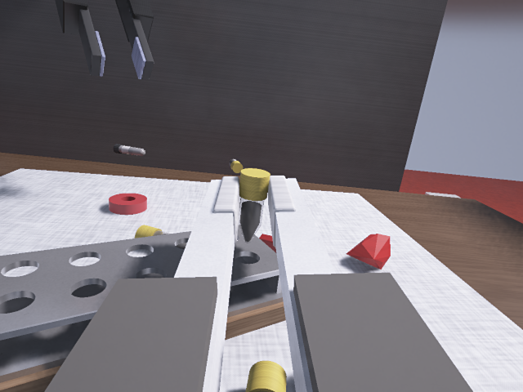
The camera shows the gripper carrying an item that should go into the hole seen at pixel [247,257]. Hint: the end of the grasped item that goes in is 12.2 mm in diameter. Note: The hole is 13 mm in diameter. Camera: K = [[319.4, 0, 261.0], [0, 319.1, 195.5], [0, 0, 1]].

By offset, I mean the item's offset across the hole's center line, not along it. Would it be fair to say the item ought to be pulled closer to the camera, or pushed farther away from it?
pulled
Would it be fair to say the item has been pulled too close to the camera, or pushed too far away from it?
pushed
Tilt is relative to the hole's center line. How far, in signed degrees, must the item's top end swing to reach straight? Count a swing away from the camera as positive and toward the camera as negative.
+2°
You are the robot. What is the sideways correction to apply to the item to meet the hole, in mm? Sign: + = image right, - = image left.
+0.8 mm
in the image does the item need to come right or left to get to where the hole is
right
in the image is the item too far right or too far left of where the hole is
too far left
